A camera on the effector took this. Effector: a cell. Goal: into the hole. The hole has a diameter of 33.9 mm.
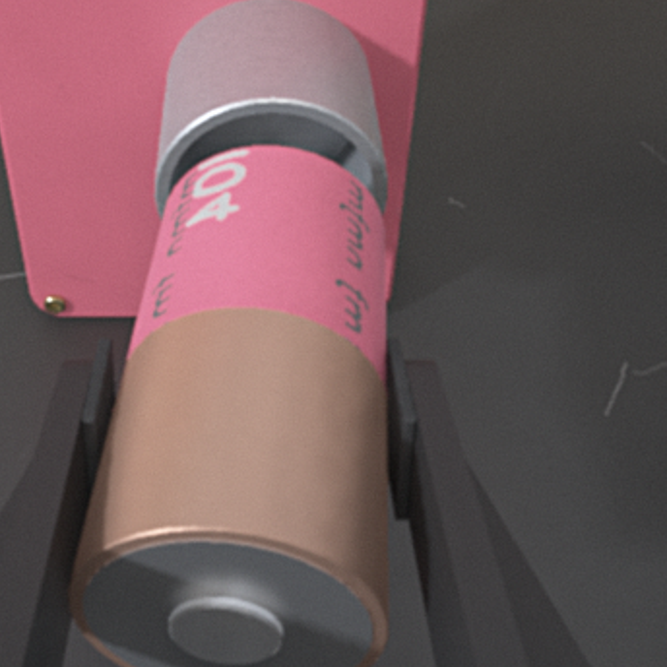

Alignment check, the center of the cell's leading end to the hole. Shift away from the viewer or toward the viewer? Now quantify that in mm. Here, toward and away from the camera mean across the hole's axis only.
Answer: 6 mm away
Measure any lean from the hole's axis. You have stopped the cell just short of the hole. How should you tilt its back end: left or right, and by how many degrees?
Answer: Right, 5.6°
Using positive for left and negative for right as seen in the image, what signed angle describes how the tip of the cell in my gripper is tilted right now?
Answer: -5.6°
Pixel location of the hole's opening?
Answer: (271, 197)
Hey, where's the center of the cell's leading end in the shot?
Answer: (273, 234)
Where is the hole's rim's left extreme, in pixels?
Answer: (169, 200)
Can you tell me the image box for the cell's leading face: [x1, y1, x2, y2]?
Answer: [164, 144, 384, 312]
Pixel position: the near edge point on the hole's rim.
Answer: (269, 112)
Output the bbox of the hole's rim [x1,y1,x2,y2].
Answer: [169, 113, 373, 271]
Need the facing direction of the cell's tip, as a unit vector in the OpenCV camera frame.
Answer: [0.10, -0.61, 0.78]
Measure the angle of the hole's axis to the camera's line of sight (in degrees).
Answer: 39.2
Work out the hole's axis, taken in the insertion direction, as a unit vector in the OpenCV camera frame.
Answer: [0.00, -0.62, 0.78]
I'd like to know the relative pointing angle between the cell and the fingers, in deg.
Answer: 13.3
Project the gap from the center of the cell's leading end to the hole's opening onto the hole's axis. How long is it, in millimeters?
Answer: 16 mm
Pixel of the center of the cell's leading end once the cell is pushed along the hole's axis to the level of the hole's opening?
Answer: (271, 167)
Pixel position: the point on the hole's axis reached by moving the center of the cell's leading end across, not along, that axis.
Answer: (273, 264)
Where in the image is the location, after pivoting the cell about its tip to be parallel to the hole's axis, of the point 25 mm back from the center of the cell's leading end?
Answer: (276, 361)
